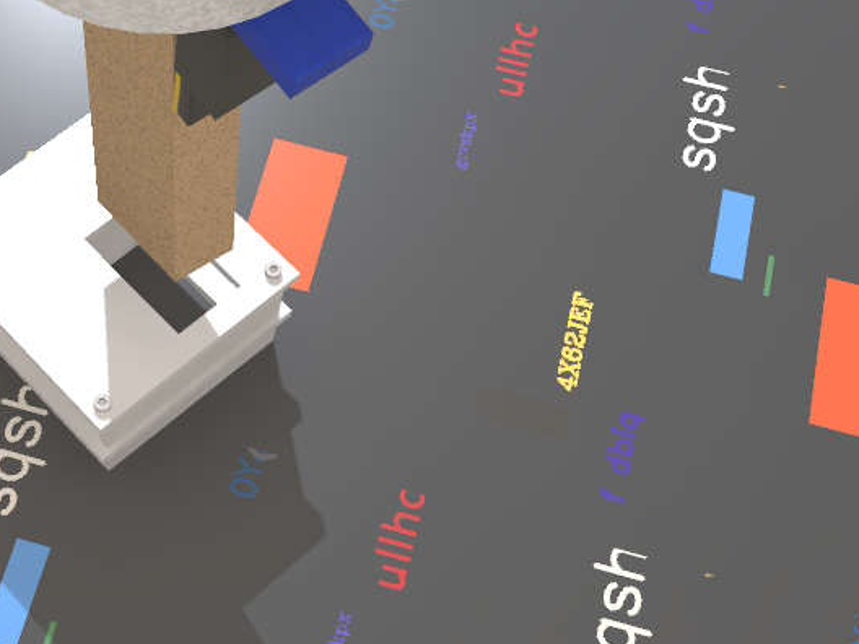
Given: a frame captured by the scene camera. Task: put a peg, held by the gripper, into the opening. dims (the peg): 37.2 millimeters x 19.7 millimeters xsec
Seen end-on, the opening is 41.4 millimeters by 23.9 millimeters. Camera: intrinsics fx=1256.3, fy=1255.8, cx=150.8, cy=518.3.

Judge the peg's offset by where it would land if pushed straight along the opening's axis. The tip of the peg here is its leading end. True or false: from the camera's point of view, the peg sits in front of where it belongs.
False
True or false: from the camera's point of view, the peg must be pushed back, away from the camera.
False
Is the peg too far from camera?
Yes
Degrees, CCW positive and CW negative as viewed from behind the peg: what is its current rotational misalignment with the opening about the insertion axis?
-6°
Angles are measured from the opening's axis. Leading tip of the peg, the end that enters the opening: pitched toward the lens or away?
Toward the lens
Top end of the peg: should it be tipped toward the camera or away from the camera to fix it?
toward
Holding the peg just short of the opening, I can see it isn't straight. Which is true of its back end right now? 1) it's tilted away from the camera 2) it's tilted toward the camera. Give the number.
1
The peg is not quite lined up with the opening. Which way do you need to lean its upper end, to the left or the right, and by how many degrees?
To the right, 2°
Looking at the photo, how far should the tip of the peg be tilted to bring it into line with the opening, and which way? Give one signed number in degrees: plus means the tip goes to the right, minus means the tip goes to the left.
-2°
